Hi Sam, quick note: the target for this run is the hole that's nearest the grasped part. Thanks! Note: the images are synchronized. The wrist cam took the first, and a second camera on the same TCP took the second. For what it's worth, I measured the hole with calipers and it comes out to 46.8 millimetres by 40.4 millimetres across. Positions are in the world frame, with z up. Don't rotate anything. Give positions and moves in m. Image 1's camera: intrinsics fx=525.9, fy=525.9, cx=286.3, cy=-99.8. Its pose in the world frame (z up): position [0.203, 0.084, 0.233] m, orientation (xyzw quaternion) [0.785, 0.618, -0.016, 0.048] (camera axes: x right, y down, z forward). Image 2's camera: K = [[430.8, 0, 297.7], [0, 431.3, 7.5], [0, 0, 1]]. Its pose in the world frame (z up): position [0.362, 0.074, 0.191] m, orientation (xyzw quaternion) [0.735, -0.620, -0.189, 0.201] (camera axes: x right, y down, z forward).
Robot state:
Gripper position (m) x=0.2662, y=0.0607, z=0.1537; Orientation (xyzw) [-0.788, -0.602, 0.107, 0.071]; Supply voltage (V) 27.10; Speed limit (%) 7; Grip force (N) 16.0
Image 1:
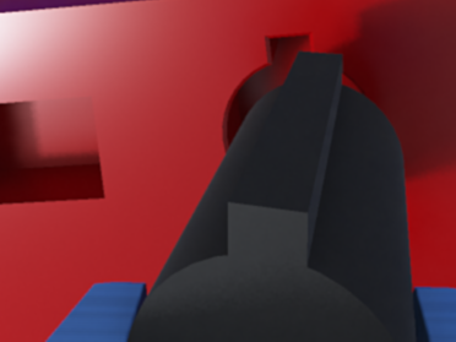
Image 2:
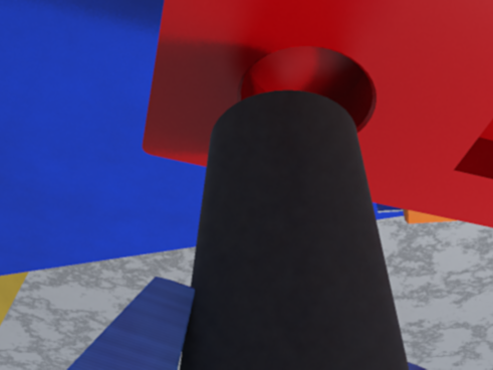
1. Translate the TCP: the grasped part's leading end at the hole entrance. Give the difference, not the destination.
x=0.0007, y=-0.0058, z=-0.0163
